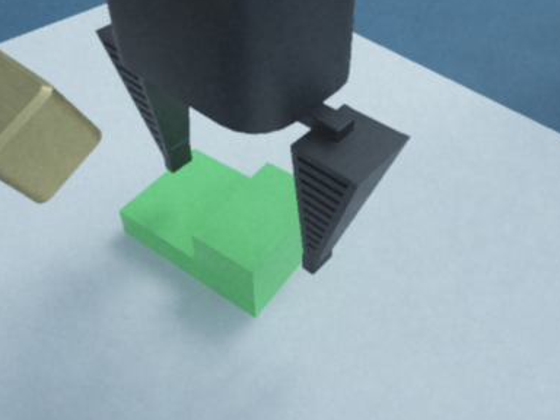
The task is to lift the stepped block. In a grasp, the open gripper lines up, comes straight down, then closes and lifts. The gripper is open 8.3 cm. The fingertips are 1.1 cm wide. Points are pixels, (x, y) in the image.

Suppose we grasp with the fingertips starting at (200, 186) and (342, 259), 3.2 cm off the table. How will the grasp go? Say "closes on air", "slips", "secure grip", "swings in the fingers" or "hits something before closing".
secure grip
